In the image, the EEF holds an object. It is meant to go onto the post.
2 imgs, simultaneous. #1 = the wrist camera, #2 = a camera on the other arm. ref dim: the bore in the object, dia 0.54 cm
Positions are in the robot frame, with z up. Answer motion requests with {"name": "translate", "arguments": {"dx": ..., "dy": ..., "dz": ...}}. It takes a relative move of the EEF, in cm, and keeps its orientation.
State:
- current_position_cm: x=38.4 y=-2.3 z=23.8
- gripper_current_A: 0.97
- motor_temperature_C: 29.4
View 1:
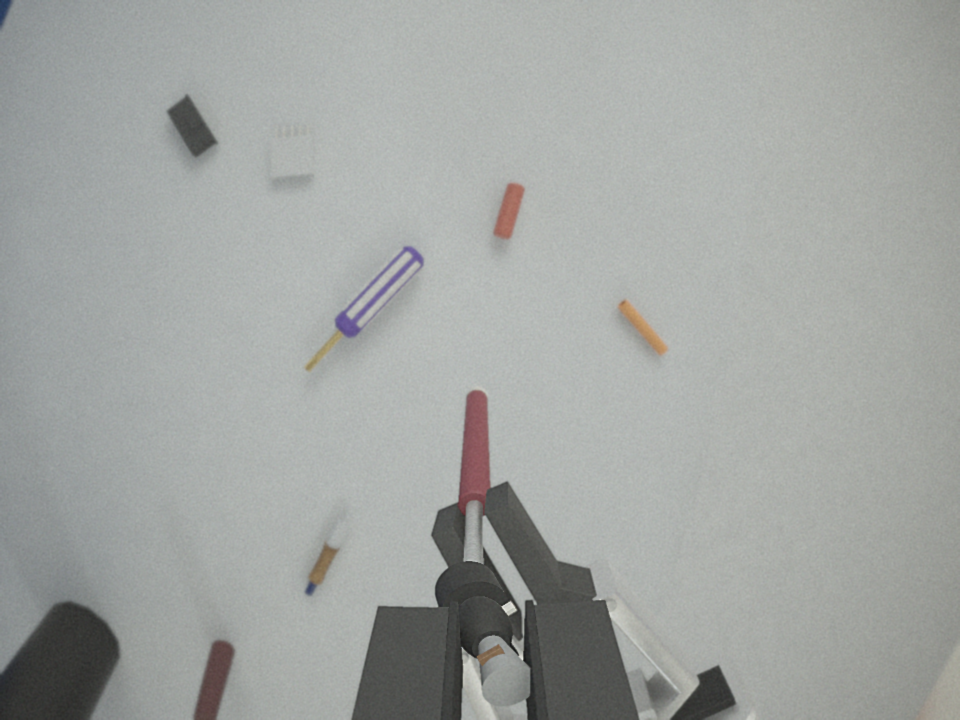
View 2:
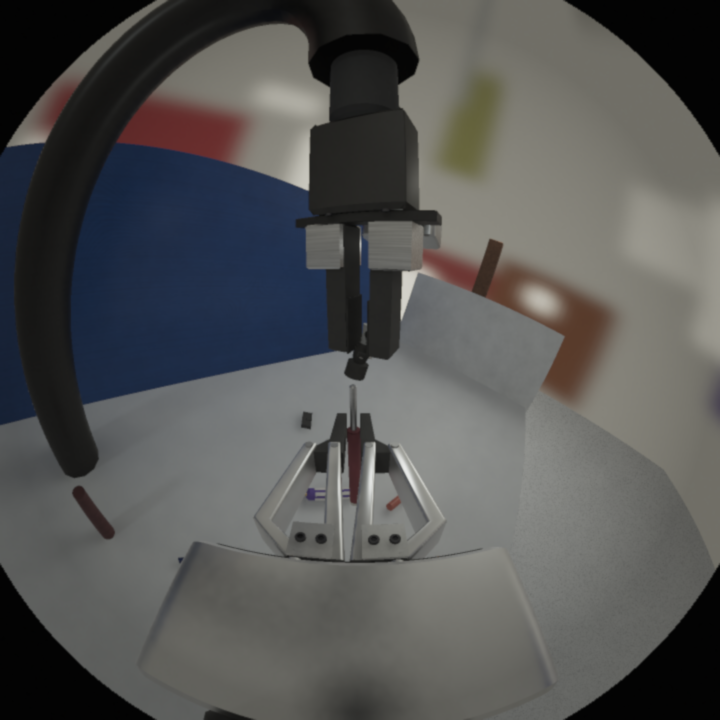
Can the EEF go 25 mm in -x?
{"name": "translate", "arguments": {"dx": -2.5, "dy": 0.0, "dz": 0.0}}
